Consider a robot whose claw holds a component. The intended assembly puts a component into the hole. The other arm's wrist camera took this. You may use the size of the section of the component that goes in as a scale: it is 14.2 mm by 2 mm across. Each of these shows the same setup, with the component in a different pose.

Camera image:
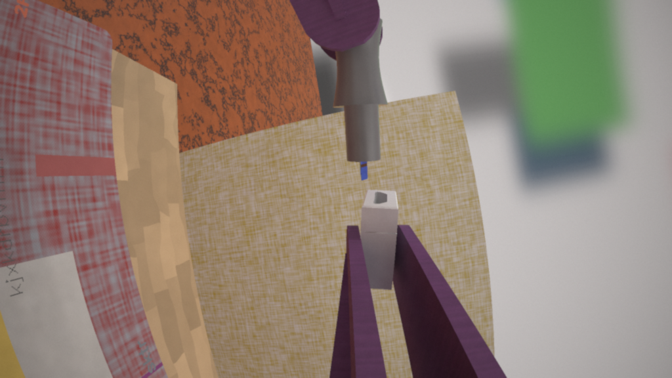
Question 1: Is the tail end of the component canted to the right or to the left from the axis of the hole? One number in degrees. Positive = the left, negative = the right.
4
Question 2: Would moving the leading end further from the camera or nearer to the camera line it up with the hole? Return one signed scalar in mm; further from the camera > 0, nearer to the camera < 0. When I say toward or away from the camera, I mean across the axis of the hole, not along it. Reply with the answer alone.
-6
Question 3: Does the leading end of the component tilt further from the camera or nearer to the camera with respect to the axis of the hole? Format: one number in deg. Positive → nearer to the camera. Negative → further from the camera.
-2
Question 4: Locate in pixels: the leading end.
(363, 176)
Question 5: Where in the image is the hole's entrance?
(380, 197)
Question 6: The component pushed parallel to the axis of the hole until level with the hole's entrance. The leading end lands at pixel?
(363, 192)

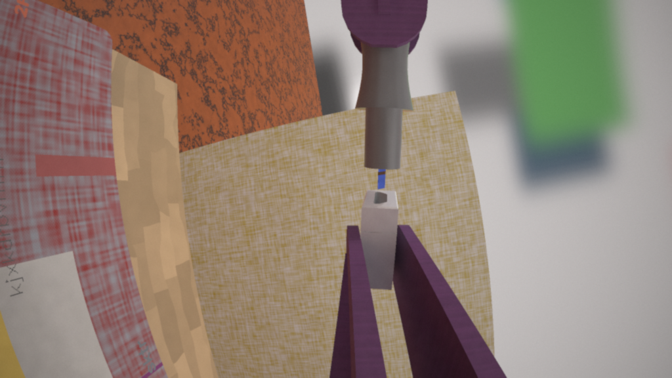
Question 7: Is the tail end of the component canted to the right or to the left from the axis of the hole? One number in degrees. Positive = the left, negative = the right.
0
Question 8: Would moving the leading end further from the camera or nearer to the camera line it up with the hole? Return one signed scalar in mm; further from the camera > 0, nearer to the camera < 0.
0
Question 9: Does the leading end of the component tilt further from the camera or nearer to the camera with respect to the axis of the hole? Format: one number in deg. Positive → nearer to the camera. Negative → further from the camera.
0
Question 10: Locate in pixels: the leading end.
(381, 184)
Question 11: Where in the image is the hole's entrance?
(380, 197)
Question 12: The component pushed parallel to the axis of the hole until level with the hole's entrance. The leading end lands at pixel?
(380, 197)

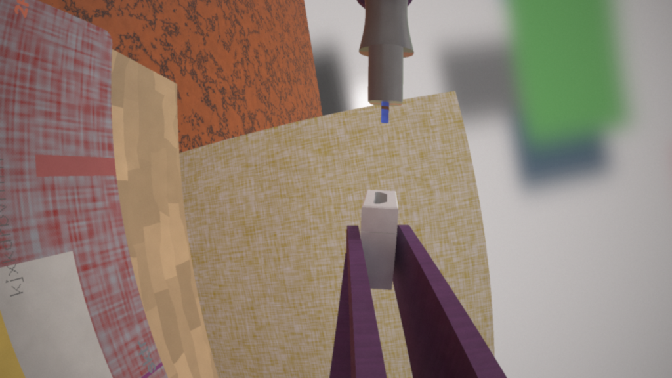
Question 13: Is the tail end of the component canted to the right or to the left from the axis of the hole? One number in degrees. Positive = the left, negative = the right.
0
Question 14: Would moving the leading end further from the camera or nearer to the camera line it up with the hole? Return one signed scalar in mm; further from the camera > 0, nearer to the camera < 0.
-5
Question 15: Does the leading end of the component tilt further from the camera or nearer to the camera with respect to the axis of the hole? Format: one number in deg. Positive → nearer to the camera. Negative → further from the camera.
0
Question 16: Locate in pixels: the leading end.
(385, 123)
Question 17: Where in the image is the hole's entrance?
(380, 197)
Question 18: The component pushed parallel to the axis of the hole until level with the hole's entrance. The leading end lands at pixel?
(382, 193)

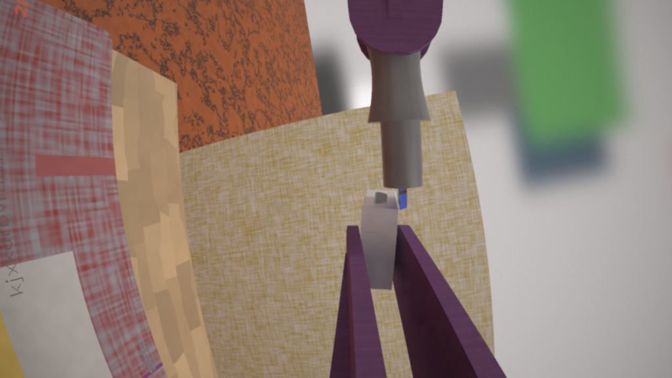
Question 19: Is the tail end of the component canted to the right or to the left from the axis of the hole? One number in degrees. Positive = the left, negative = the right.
5
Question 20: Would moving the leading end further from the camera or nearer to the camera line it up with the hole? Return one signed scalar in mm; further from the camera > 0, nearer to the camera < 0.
8
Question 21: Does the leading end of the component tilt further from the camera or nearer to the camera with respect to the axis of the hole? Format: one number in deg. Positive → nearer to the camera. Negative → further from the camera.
1
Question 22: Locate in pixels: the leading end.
(402, 203)
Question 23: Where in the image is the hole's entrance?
(380, 197)
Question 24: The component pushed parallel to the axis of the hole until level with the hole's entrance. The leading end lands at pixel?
(402, 205)

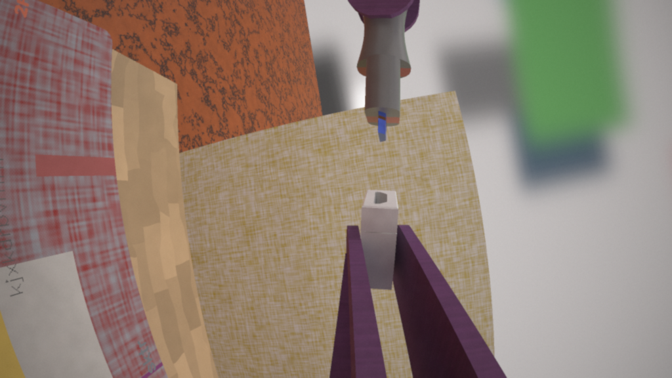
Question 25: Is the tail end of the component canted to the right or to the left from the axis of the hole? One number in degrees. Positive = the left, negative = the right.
0
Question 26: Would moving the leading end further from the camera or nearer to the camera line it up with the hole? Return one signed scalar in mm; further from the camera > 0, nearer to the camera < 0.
-2
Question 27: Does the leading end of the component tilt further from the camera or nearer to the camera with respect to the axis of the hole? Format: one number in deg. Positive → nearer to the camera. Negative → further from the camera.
14
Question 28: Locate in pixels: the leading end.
(382, 137)
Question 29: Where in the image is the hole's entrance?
(380, 197)
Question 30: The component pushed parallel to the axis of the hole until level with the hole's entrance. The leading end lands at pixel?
(379, 196)

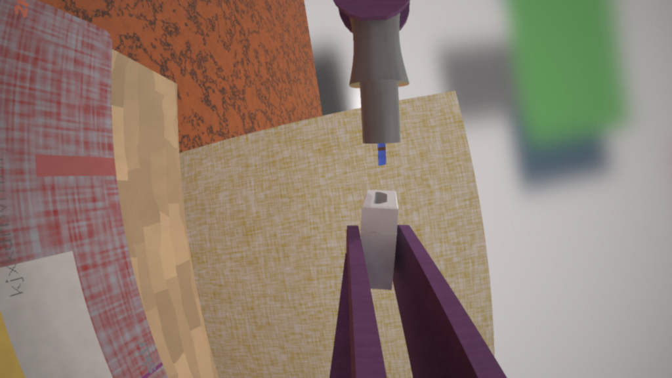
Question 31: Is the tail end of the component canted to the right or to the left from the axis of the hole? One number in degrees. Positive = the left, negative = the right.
4
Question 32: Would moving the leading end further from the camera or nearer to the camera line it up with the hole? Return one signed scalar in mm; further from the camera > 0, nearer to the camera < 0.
3
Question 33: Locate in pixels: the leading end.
(382, 162)
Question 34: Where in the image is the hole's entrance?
(380, 197)
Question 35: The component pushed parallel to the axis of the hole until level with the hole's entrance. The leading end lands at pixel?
(380, 199)

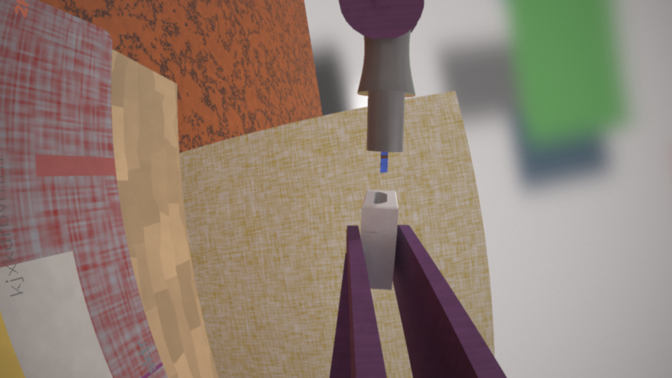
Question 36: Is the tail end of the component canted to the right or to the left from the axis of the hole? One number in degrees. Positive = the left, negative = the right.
0
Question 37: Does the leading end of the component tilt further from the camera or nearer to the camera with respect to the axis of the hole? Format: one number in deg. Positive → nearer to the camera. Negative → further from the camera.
0
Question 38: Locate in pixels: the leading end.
(383, 169)
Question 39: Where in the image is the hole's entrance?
(380, 197)
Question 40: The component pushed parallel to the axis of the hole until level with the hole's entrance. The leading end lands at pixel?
(382, 197)

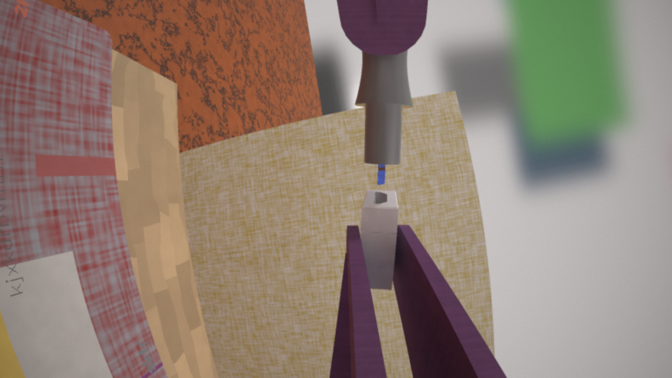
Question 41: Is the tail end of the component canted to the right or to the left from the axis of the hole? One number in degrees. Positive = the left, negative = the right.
0
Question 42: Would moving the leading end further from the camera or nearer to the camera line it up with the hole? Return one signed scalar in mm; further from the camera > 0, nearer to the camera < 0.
0
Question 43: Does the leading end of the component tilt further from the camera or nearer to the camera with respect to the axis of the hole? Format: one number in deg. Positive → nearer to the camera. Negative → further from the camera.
1
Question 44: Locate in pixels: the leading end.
(381, 181)
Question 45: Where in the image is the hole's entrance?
(380, 197)
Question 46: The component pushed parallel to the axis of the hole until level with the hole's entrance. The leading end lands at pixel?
(380, 197)
